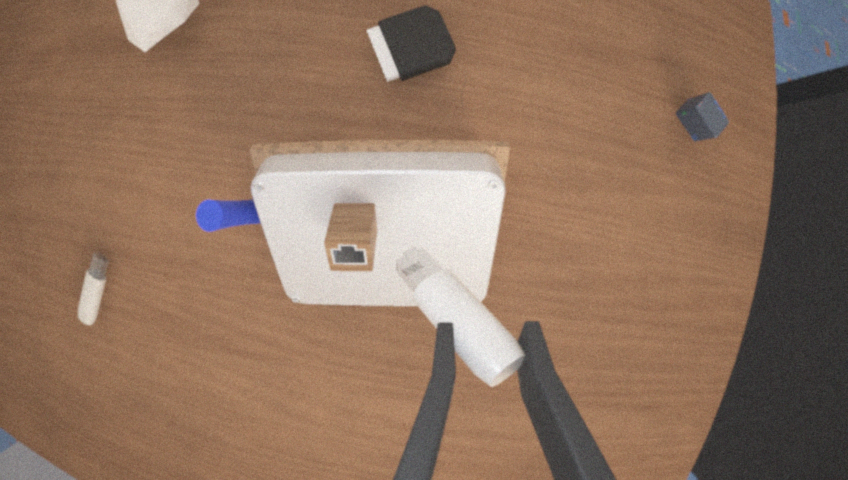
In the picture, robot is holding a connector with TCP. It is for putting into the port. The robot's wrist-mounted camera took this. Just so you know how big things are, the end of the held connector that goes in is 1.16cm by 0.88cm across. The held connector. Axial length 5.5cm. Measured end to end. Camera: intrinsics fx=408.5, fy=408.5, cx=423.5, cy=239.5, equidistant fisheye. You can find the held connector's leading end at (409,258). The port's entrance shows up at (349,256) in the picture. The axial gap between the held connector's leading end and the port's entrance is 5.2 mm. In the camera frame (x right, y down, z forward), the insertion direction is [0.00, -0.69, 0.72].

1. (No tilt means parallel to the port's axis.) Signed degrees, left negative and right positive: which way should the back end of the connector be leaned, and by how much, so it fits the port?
-33.8°
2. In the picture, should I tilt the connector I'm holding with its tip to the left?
No
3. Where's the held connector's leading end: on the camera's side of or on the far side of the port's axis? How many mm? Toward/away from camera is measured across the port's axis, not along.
Camera's side, 8 mm
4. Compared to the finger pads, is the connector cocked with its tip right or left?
Left
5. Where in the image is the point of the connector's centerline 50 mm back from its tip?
(497,359)
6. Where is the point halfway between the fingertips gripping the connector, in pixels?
(485,338)
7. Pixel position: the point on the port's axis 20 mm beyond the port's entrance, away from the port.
(342,297)
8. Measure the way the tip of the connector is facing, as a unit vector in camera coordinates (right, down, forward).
[-0.56, -0.59, 0.58]
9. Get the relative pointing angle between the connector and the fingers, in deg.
34.0°
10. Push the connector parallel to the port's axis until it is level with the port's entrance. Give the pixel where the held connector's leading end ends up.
(409,248)
